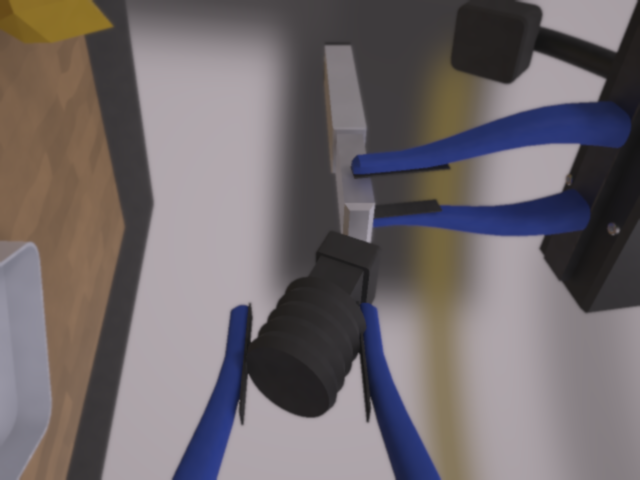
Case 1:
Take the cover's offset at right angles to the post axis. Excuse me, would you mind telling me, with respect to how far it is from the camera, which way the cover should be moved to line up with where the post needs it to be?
Nearer the camera
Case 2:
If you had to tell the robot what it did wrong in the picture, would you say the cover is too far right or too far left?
I'd say it's too far left.
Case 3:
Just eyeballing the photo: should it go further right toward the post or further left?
It should go further right.
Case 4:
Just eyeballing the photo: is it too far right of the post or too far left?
It's too far left.
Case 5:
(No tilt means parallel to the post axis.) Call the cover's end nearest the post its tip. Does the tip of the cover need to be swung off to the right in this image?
No.
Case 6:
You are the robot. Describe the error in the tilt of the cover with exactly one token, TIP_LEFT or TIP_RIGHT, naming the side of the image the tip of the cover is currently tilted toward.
TIP_RIGHT
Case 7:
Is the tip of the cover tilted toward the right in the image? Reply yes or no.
yes
